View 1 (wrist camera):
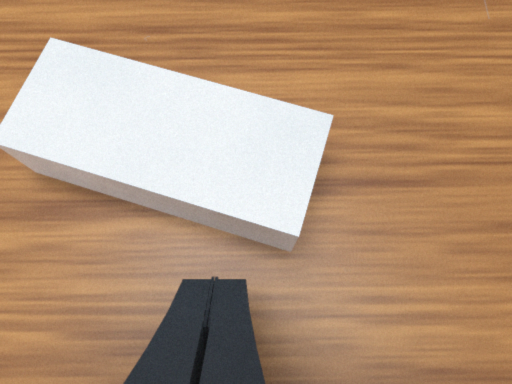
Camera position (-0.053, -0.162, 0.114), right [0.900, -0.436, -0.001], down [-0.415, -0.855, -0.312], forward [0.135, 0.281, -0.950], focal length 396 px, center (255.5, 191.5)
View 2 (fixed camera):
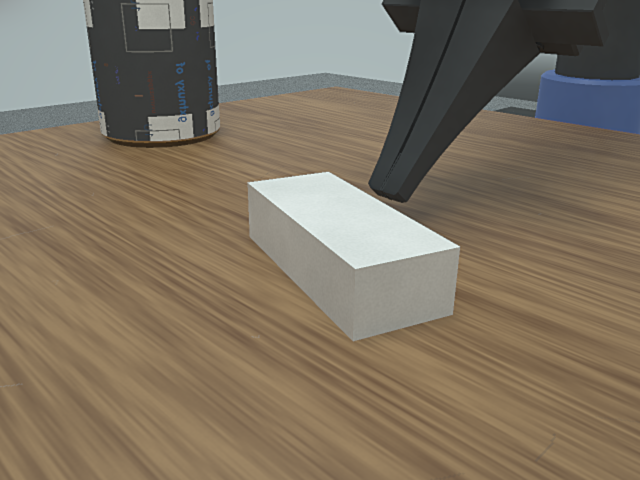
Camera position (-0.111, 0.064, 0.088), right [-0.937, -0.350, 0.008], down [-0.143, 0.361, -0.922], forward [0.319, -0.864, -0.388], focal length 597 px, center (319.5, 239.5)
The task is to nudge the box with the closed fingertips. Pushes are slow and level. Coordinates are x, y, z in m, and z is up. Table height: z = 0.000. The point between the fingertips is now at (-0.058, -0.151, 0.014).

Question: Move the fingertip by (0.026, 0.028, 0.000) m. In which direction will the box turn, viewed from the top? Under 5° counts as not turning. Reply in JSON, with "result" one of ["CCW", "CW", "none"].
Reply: {"result": "CCW"}

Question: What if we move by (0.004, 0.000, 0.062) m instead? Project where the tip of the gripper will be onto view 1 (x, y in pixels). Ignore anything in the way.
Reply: (190, 222)

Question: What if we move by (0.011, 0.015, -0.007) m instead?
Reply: (232, 222)

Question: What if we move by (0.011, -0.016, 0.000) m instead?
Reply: (286, 330)

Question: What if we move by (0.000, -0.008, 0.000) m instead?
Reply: (229, 321)

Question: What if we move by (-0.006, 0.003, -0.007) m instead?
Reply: (194, 292)
